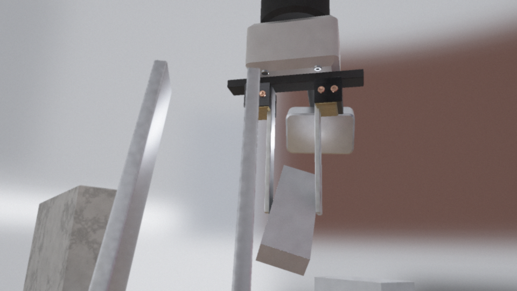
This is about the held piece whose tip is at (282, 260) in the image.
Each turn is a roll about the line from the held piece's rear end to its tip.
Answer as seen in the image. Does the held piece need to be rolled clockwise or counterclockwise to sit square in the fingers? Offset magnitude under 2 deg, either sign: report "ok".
counterclockwise
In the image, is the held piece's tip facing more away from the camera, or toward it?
toward
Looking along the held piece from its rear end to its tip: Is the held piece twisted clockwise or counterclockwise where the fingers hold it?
counterclockwise
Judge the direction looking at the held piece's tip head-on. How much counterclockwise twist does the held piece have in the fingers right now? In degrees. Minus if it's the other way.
-21
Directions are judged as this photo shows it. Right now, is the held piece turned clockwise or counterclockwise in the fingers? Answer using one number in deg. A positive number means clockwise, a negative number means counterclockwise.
+21
